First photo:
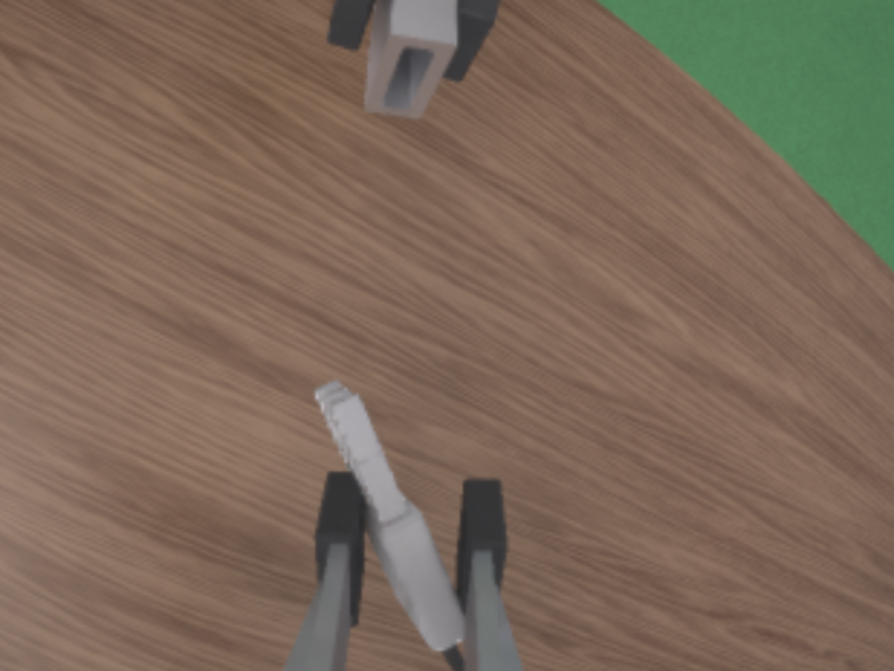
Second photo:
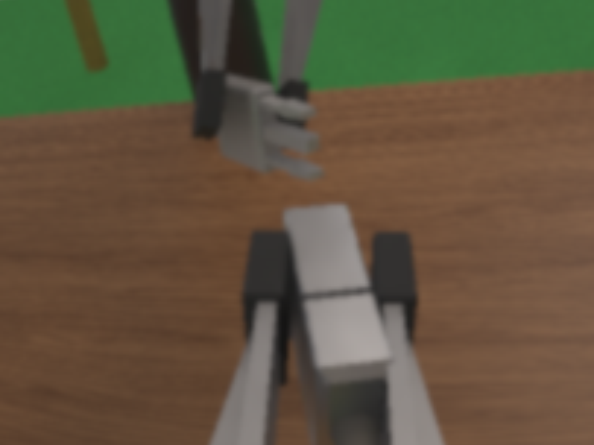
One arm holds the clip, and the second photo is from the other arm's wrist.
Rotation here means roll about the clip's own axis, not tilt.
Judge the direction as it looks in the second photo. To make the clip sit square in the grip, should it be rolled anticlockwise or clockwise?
Clockwise
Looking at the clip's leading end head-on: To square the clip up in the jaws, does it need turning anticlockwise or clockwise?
Clockwise
